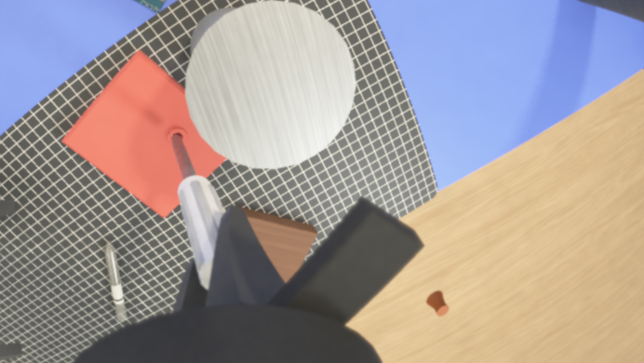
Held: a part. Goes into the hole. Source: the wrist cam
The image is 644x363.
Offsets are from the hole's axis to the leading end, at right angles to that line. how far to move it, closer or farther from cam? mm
farther, 2.9 mm
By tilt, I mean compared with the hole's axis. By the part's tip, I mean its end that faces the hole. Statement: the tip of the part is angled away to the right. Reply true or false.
false
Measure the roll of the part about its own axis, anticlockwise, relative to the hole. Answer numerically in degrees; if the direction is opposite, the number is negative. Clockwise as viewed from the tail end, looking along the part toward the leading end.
15
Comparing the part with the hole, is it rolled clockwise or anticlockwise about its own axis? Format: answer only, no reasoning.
Anticlockwise
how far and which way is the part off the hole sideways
1.2 mm left
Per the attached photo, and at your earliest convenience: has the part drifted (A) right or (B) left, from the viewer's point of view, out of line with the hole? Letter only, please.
B
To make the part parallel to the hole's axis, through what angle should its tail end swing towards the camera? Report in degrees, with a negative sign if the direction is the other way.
-3
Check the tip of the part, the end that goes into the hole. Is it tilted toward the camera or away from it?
Away from it
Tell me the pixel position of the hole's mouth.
[177, 137]
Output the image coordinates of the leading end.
[176, 139]
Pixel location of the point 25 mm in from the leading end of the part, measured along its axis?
[181, 153]
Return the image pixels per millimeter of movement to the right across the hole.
1.6
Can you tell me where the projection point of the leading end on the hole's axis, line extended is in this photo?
[178, 143]
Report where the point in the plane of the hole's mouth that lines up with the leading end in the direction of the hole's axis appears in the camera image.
[175, 133]
